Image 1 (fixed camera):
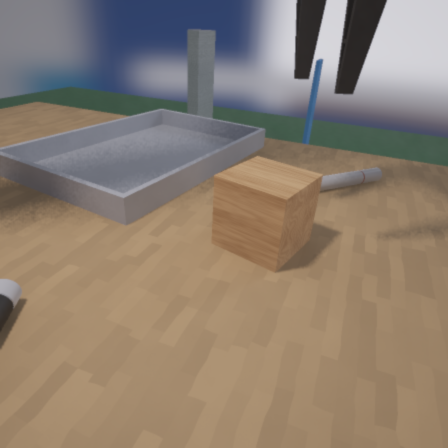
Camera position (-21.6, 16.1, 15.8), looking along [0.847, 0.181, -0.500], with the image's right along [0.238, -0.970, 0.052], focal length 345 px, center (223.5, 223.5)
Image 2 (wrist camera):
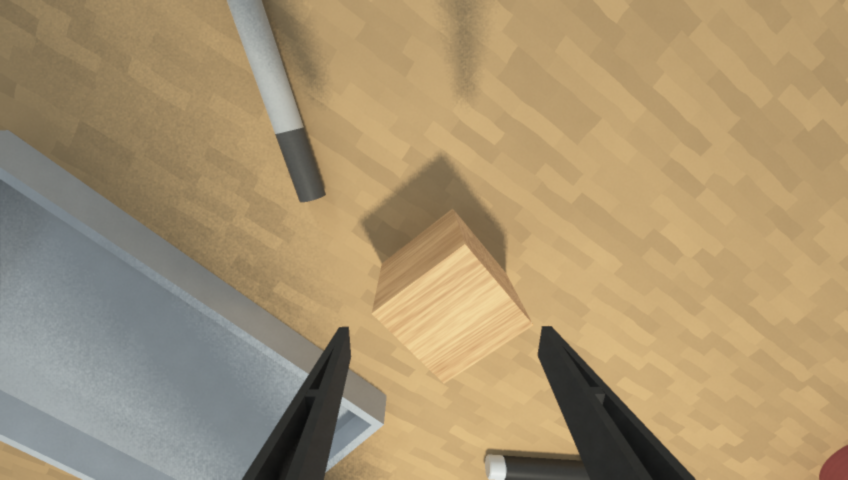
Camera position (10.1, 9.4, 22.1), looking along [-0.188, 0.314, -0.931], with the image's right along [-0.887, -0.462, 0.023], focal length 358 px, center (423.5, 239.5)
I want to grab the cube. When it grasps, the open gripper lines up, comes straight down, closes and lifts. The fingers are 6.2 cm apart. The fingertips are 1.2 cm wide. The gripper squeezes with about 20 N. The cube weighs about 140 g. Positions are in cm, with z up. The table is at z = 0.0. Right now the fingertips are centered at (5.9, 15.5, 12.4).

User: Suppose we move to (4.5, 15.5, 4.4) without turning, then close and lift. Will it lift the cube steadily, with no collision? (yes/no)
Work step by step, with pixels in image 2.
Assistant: Open fingertips: (397, 257) and (511, 257)
Their height above the table: 4.4 cm
Way in: clear.
The fingers overlap it by 1.7 cm from their tips.
They meet a corner or a slope.
That's too steep for friction to hold.
Answer: no

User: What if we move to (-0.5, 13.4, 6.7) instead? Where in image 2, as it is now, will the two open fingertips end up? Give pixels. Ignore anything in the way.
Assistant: (507, 285) and (632, 284)

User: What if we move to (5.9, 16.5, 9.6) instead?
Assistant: (352, 316) and (504, 315)

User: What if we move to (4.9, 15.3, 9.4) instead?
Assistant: (386, 299) and (538, 299)

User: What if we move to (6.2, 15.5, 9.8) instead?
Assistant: (352, 296) and (510, 296)
